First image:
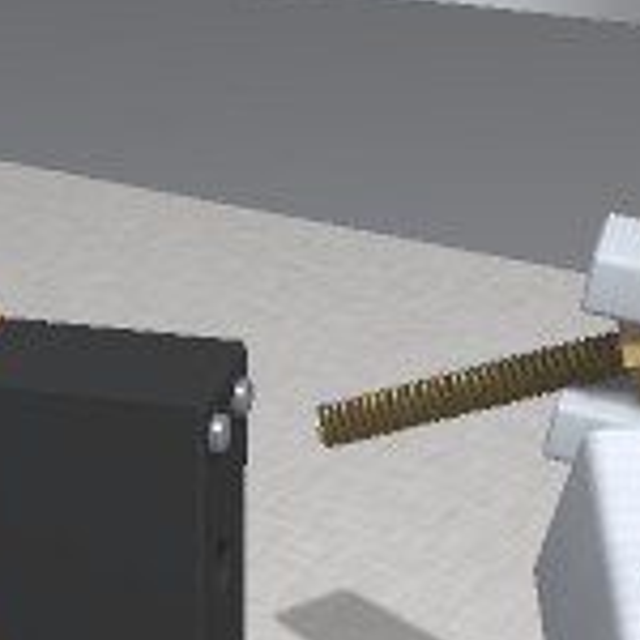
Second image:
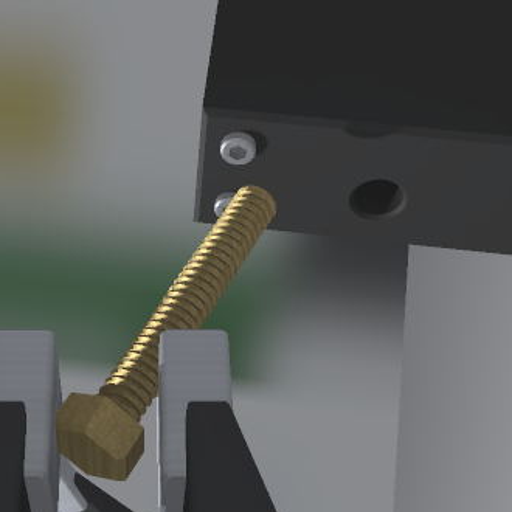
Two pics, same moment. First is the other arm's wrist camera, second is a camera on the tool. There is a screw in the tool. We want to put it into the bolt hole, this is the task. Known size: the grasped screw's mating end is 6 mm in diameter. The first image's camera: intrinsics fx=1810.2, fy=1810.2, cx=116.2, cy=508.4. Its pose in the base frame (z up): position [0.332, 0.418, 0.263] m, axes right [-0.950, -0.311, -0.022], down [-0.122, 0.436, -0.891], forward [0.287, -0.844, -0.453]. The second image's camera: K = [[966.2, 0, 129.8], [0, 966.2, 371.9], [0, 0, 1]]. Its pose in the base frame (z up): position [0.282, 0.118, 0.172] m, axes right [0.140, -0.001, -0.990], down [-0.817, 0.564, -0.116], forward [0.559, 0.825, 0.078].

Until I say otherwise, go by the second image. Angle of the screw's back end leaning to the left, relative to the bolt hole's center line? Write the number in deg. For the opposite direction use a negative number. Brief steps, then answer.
Tip at [257, 201]
30 mm back along its center line: [147, 364]
If it were straight, that would be at [239, 389]
The difference has a component of 93.8 px to the left
At about 8.59 px/mm, that's 93.8 / 8.59 = 10.9 mm
Its back end leans asin(10.9 / 30) = 21° that way, so its tip points to the right
=> 21
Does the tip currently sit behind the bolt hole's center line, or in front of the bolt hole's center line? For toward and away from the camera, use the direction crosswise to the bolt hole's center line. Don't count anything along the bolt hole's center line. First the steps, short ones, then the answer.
The second image: tip at [257, 201], bolt hole at [377, 200]
The first image: tip at [323, 427], bolt hole at [221, 567]
Let g be the gap along the axis, d the offset away from the second image's camera, and s the offset to the right in the second image
s ≈ -16.3 mm
In the second image it looks -0.6 mm out along the axis: 0.71 g + 0.7 d + 0.06 s = -0.6
In the first image it looks 10.4 mm out along the axis: 0.97 g - 0.18 d + 0.14 s = 10.4
Solving: g = 11.1 mm, d = -10.7 mm
=> In front
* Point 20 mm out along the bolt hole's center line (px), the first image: [374, 587]
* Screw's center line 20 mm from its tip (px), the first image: [474, 389]
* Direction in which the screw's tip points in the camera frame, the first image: [-0.87, 0.21, 0.44]
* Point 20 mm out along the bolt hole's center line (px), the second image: [378, 308]
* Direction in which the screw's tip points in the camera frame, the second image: [0.49, -0.72, 0.49]
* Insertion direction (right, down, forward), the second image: [0.14, -0.82, 0.56]
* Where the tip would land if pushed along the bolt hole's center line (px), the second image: [262, 144]
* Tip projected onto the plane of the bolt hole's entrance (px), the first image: [239, 417]
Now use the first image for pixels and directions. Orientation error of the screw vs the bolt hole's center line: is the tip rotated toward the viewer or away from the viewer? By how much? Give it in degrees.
11° away
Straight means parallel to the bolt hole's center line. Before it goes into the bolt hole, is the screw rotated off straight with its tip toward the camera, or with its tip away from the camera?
It's rotated with its tip away from the camera.
